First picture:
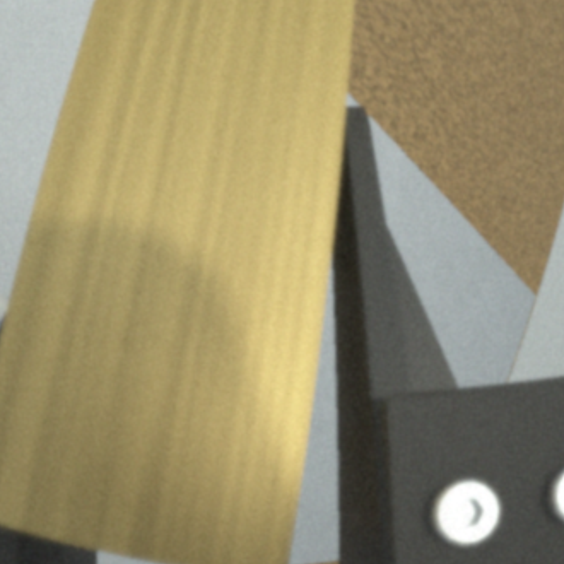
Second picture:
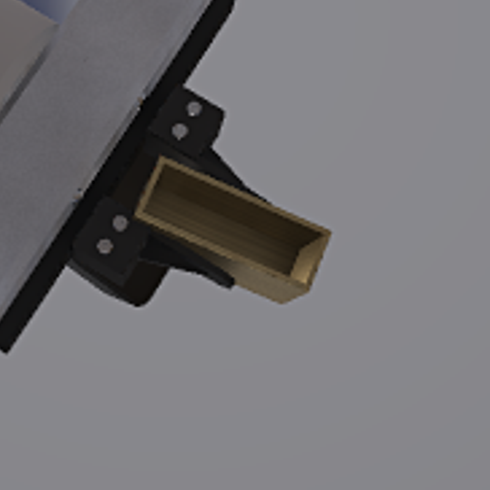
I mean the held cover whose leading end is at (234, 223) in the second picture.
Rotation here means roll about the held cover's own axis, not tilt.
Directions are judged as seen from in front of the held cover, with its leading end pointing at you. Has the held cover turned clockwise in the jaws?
no
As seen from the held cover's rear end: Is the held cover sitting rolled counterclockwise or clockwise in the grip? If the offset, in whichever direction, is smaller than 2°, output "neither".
clockwise
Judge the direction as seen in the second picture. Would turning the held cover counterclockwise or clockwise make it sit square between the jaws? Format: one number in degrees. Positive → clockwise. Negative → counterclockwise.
9
